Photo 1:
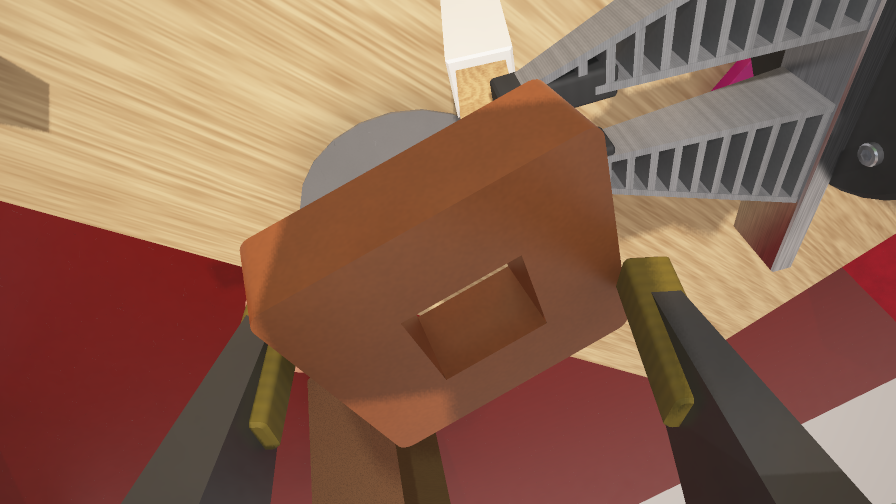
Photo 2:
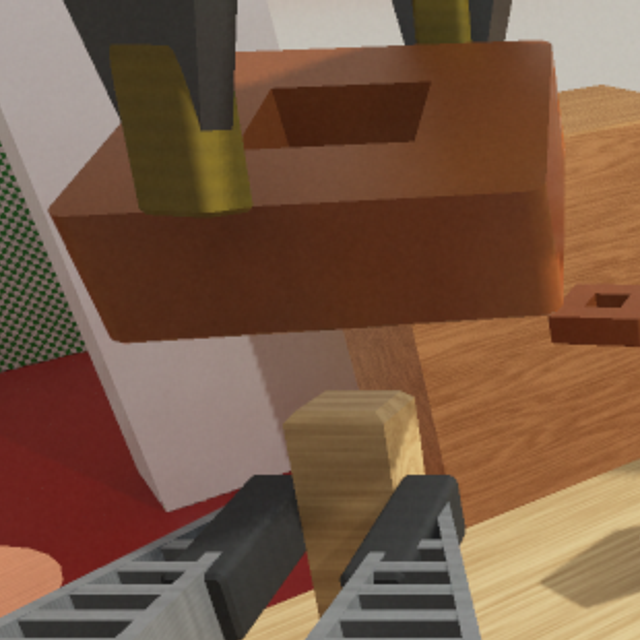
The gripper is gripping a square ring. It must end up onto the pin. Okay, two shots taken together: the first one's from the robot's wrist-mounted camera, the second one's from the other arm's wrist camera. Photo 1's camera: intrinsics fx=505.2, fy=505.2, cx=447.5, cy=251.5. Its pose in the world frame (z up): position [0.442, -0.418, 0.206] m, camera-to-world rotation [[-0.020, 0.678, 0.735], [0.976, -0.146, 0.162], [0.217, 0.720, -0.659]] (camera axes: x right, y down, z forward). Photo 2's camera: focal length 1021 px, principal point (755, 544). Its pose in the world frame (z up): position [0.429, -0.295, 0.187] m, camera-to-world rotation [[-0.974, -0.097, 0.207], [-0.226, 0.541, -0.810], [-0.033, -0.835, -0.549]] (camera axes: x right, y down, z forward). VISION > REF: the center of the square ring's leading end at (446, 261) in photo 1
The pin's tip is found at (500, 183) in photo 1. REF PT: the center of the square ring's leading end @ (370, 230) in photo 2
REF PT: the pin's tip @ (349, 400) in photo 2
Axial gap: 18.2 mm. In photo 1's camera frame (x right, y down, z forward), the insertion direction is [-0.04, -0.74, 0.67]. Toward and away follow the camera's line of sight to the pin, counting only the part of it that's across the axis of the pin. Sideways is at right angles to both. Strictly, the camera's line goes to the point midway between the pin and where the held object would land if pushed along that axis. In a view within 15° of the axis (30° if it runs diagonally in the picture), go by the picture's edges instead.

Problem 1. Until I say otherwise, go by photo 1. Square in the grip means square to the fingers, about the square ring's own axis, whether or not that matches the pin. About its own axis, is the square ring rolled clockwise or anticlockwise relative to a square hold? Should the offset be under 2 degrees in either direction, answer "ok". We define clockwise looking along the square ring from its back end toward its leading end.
anticlockwise

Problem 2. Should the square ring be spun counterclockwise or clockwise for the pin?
Clockwise

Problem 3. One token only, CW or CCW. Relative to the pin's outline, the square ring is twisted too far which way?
CCW

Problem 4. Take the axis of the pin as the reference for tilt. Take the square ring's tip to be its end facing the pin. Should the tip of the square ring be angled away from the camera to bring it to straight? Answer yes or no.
no

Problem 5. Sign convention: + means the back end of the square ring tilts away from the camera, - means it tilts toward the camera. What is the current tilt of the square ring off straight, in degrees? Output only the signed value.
-2
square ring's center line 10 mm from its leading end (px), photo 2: (348, 148)
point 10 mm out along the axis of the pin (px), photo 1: (507, 220)
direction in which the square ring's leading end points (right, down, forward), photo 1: [-0.37, -0.64, 0.68]

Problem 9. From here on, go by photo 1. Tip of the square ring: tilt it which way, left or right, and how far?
19° to the right
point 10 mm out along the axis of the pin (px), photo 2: (336, 315)

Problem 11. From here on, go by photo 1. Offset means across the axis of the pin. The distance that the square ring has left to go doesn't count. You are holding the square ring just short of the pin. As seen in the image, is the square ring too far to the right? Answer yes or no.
No

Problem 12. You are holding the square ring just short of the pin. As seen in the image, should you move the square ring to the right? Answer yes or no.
Yes
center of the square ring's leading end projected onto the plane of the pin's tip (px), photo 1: (442, 189)
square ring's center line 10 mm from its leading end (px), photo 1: (470, 304)
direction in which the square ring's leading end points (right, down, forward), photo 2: [0.00, 0.73, 0.68]
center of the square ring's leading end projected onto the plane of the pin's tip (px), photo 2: (391, 377)

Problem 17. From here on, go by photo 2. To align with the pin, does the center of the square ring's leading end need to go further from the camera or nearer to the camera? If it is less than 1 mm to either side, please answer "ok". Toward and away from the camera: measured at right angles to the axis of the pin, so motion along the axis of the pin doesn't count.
nearer

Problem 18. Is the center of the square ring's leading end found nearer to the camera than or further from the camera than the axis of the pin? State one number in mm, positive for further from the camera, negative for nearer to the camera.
+9.8
